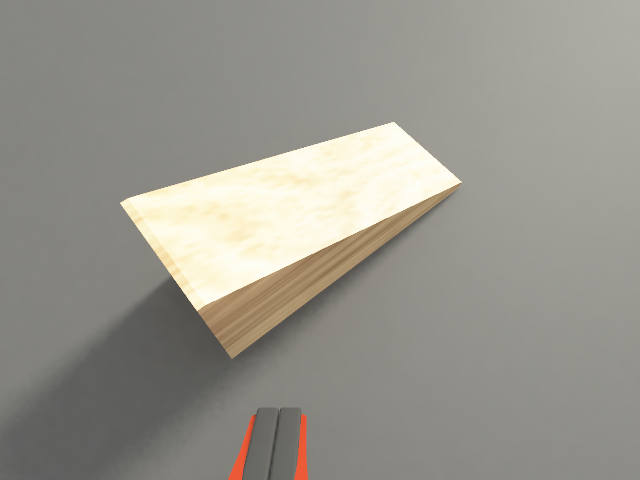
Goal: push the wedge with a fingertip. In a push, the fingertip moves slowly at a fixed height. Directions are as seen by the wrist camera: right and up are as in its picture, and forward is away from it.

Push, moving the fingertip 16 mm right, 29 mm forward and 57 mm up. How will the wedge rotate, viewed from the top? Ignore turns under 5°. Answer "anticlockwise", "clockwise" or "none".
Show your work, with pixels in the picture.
The push goes from [279, 419] to [342, 191].
In the picture, it goes mostly up.
The center of mass is at [286, 230].
The push's line passes right of the center of mass.
Pushing up, right of the center of mass, turns it counterclockwise.
Answer: anticlockwise
